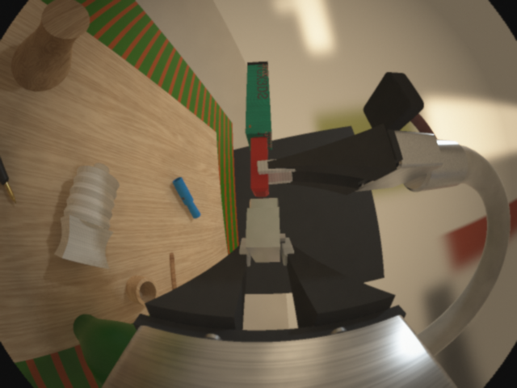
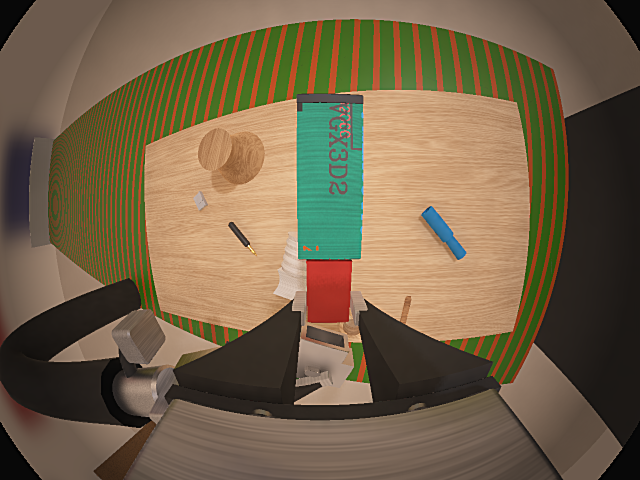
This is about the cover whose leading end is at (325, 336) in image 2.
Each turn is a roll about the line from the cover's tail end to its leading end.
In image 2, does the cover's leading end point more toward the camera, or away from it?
toward
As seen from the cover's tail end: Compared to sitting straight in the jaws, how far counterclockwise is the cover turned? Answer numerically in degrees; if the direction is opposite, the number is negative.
6
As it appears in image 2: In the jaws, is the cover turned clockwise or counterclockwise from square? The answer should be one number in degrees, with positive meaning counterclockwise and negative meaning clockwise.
-6
